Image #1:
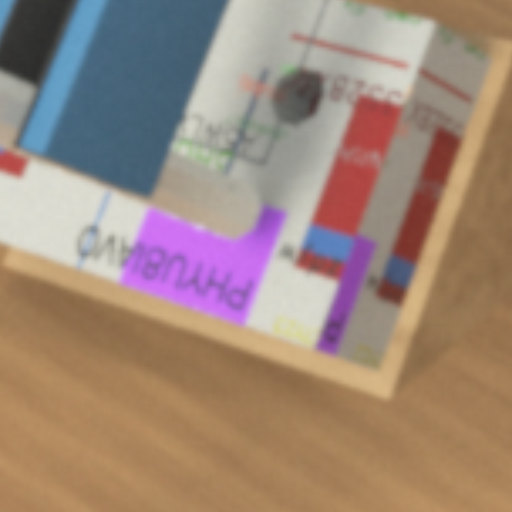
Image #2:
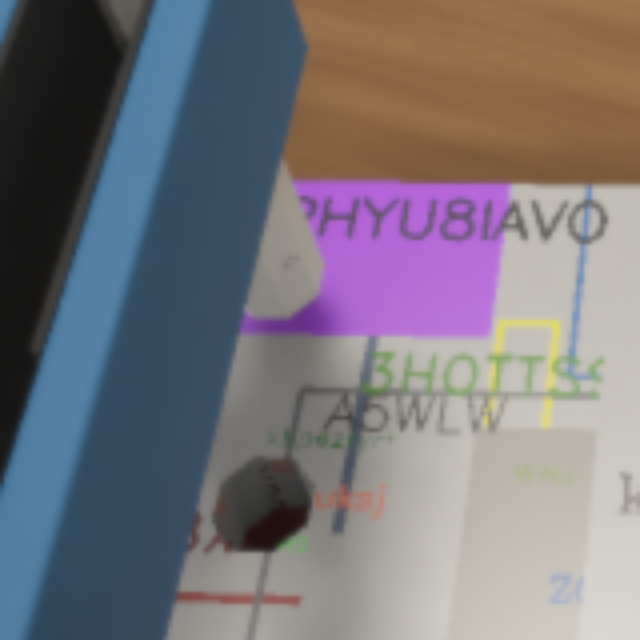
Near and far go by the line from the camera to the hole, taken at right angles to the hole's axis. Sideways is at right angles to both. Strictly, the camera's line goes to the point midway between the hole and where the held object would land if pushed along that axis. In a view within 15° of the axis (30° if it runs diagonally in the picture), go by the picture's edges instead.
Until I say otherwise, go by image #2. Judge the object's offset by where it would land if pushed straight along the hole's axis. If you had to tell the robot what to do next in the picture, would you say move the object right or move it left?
I'd say move it left.
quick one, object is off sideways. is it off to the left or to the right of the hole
to the right
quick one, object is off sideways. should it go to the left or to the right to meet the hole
to the left
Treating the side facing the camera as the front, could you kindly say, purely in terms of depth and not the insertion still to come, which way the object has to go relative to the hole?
Toward the front
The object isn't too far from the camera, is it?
Yes, it is.
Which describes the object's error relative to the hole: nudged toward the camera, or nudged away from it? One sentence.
It's nudged away from the camera.
